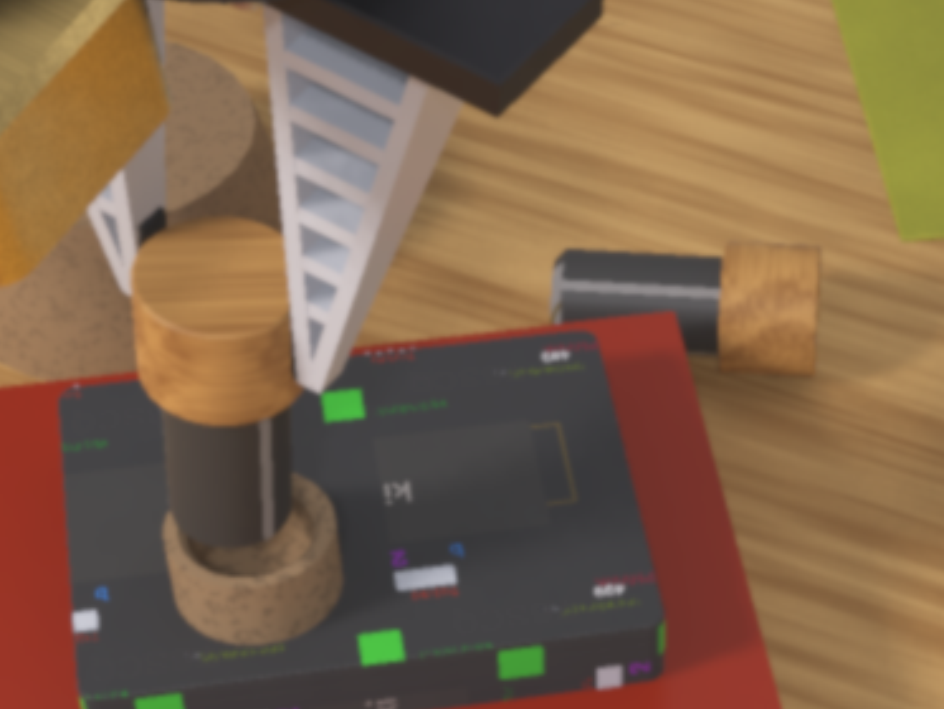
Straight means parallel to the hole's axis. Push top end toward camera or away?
away

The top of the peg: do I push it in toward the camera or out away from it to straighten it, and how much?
Out away from the camera, 4 degrees

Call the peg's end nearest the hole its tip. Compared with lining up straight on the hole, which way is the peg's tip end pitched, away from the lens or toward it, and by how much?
Away from the lens, 4°

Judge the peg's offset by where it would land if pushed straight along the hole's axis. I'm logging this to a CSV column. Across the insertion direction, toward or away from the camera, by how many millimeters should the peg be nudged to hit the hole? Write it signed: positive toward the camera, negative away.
-2.9

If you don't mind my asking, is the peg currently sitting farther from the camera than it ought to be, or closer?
closer

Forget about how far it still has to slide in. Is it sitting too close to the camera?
Yes

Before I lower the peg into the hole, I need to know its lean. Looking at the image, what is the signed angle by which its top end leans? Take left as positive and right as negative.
-4°

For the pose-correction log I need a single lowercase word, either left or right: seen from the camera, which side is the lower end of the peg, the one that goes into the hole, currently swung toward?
left

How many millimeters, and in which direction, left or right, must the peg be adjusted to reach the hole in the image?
2.3 mm, right

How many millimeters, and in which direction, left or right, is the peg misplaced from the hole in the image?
2.3 mm, left

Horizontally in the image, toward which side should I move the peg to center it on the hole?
The right.
